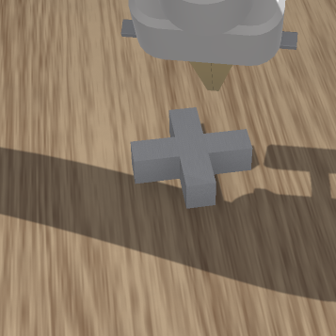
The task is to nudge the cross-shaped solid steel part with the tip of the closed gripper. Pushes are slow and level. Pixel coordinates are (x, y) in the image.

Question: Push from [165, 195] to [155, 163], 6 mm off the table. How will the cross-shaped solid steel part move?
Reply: It slides, and turns clockwise by about 20° (seen from above).
